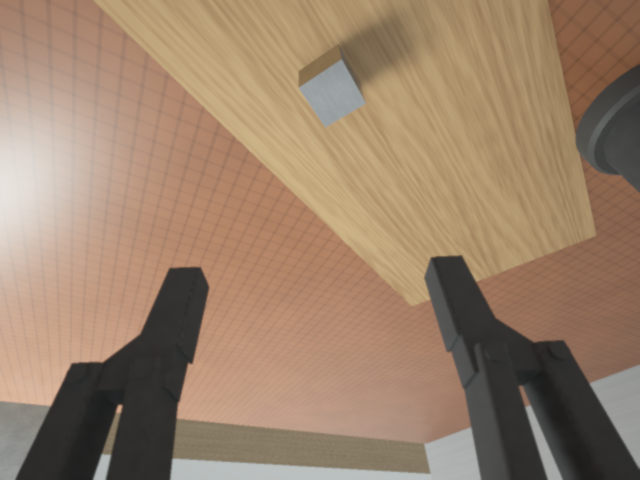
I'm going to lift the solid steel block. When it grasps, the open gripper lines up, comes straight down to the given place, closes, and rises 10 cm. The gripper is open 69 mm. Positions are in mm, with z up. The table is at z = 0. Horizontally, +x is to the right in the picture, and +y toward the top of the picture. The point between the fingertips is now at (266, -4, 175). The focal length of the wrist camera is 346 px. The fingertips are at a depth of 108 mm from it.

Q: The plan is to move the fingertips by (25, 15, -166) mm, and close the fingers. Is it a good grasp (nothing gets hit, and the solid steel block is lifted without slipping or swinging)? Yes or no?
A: No

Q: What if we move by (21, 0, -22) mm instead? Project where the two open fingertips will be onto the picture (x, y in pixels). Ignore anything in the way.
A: (277, 224) and (470, 216)

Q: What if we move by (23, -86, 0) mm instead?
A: (294, 380) and (432, 374)

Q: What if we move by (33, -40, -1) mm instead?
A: (313, 332) and (484, 324)

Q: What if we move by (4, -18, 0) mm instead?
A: (228, 307) and (426, 298)

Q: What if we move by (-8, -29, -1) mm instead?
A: (204, 321) and (388, 313)

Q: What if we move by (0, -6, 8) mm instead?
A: (205, 309) and (428, 299)

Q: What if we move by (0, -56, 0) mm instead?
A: (237, 355) and (397, 348)

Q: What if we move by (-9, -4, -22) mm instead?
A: (194, 236) and (385, 228)
